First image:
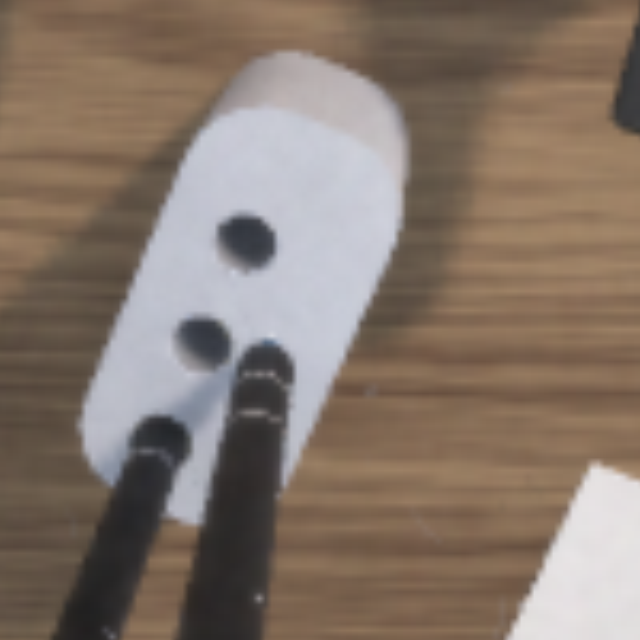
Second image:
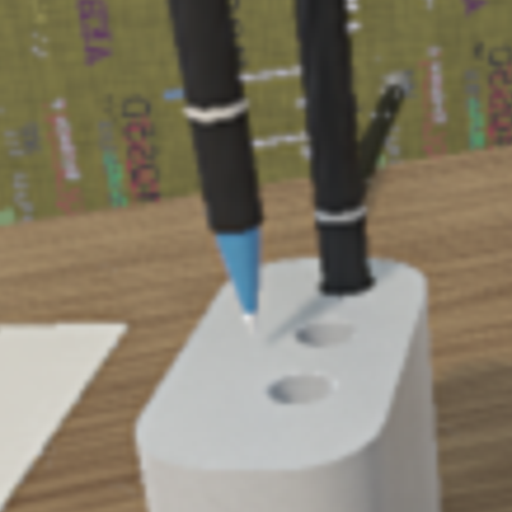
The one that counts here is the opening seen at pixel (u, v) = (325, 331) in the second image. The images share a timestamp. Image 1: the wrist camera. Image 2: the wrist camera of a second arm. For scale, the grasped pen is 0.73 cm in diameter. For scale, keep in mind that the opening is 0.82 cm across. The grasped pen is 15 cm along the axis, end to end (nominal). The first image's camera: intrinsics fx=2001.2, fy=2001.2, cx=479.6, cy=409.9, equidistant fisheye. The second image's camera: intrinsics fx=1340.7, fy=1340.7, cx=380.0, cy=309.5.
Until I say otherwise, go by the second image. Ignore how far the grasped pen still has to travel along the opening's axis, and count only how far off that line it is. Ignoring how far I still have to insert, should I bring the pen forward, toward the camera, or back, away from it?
I should bring it back.
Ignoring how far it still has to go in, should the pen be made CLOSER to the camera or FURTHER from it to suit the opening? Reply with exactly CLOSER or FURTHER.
FURTHER
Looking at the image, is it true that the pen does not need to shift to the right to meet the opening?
No
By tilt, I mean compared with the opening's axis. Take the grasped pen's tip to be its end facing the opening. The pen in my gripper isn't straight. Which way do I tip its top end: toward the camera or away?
Away from the camera.
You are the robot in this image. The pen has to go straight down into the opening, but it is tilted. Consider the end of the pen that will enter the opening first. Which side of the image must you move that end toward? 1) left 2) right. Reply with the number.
1
